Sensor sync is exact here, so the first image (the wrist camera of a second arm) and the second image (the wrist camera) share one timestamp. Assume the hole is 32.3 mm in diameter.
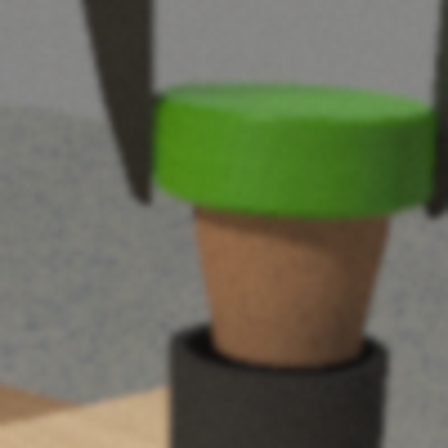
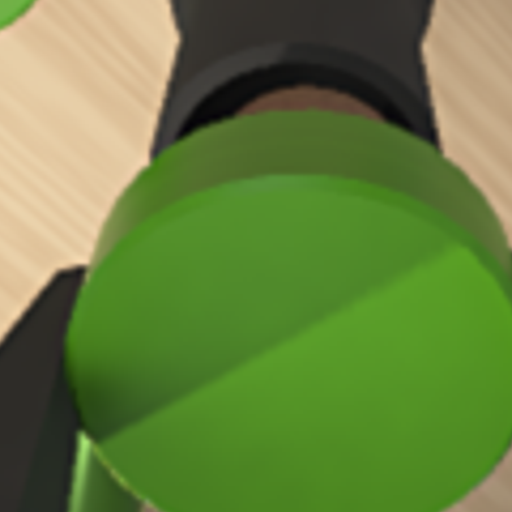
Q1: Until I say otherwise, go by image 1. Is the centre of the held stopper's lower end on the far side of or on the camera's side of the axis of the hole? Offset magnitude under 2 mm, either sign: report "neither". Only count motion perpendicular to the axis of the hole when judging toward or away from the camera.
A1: neither

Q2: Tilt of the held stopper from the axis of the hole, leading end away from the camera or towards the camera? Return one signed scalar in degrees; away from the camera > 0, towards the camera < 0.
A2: 0

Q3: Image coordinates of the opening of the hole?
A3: (280, 346)

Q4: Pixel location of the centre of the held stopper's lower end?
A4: (288, 344)

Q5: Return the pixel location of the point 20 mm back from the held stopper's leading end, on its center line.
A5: (292, 226)

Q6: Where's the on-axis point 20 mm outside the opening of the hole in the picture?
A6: (285, 228)

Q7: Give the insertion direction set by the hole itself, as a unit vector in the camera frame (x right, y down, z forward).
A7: [-0.07, 0.92, 0.39]

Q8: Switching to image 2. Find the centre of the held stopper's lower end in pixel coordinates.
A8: (307, 176)

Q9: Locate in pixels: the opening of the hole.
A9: (296, 179)

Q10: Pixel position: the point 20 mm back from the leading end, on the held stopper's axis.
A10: (304, 265)

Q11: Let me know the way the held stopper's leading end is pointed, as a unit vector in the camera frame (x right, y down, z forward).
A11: [0.00, -0.44, 0.90]

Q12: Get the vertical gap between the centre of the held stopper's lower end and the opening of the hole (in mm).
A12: 0

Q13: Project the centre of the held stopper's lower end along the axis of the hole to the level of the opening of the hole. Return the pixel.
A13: (307, 175)

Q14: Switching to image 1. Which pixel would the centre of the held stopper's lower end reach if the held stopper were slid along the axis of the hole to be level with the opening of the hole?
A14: (288, 345)
